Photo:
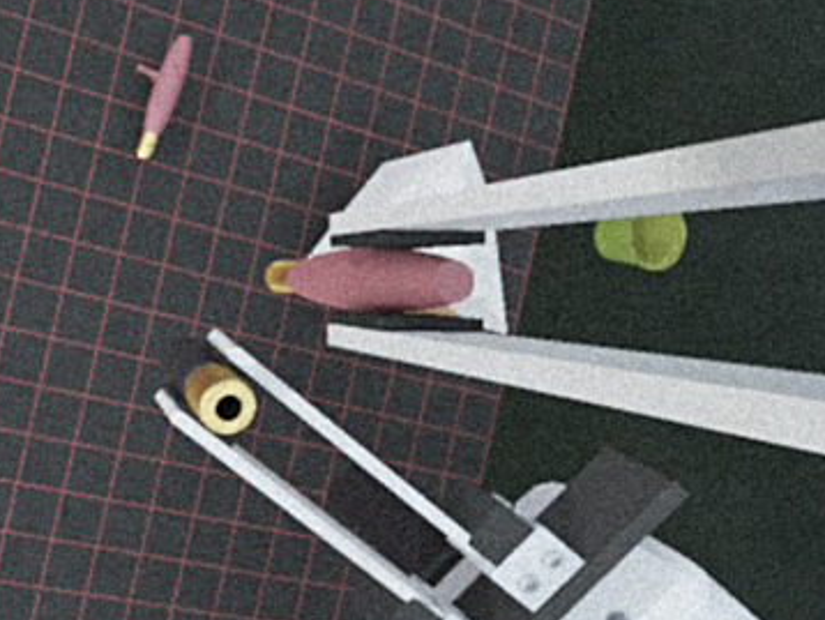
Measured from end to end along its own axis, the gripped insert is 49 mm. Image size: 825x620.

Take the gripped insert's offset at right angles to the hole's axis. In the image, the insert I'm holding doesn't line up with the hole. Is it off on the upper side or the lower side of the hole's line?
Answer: upper

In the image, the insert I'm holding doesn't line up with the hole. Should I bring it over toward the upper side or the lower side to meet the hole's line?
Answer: lower

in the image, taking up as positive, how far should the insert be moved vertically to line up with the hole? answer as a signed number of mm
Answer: -28.1 mm

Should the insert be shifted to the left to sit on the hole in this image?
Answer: Yes

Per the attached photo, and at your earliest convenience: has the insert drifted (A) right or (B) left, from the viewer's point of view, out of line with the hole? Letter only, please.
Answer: A

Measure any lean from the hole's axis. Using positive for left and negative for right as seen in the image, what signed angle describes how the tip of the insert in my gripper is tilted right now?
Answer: 2°

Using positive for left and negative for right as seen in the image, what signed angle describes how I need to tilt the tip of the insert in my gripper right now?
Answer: -2°

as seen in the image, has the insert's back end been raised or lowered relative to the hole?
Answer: it's been raised.
